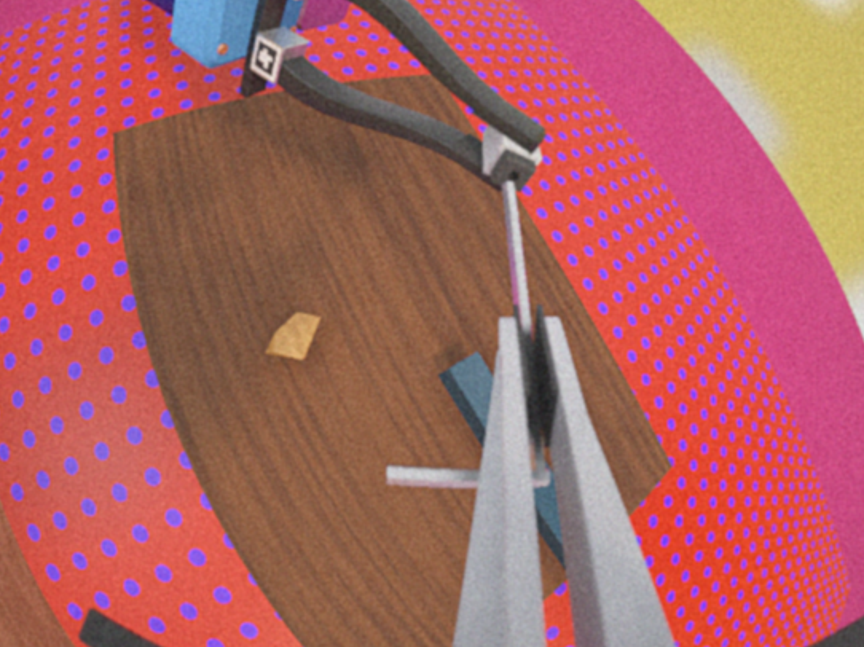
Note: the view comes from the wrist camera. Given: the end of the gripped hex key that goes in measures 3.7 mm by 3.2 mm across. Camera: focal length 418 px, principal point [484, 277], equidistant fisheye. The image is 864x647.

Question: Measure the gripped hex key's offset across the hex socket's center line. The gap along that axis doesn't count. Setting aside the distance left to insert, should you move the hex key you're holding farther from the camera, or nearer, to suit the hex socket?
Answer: Farther

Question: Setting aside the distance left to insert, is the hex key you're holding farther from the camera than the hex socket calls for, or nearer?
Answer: Nearer

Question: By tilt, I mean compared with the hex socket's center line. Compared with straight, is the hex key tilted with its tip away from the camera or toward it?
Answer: It's tilted with its tip toward the camera.

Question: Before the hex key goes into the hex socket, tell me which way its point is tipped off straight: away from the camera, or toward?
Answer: Toward

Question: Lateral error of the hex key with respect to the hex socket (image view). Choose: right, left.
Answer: Left

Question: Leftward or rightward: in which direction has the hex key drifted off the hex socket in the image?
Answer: Leftward
